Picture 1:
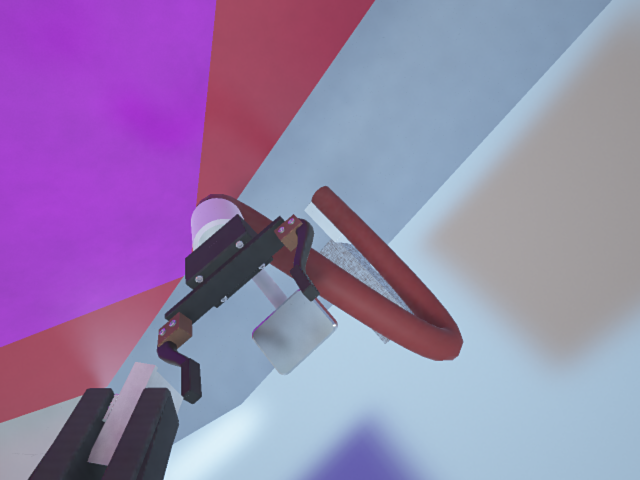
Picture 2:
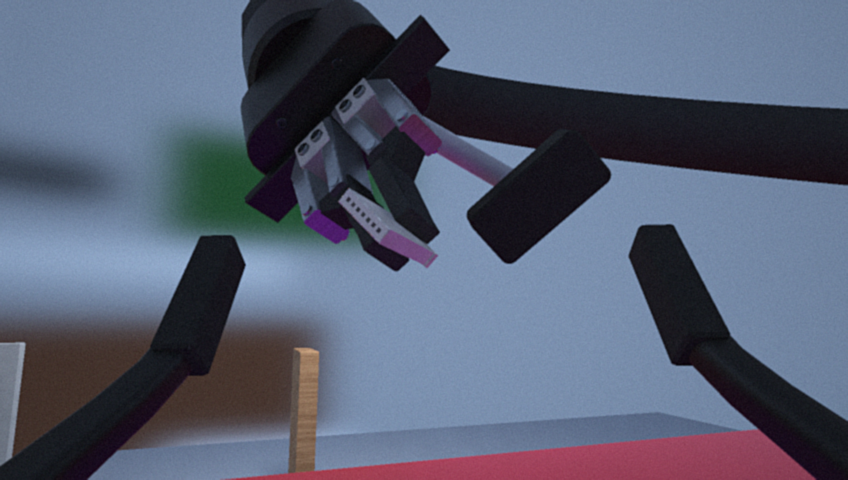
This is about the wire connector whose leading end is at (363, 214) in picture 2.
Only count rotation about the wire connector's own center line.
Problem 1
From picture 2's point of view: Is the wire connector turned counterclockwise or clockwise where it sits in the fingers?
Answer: Counterclockwise
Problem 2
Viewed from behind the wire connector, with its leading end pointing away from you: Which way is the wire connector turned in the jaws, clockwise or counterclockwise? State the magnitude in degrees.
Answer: Clockwise, 9.2°
